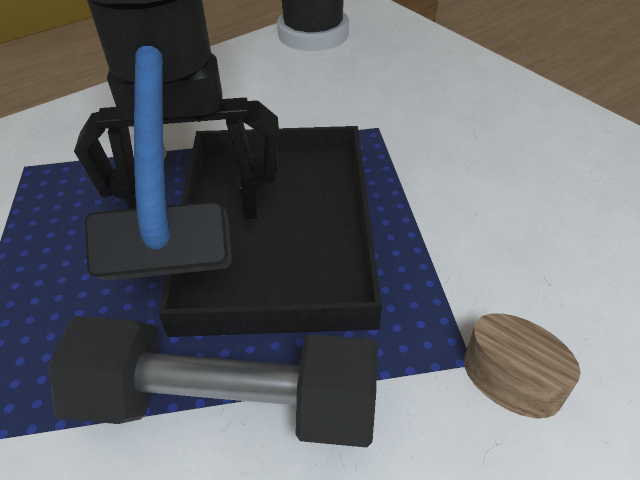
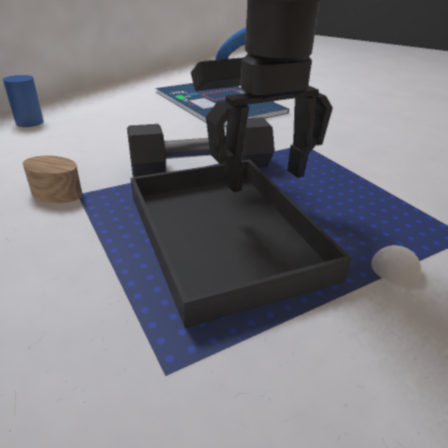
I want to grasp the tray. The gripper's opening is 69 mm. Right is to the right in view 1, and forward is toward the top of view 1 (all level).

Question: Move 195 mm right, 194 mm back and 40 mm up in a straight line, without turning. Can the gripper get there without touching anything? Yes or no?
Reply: Yes
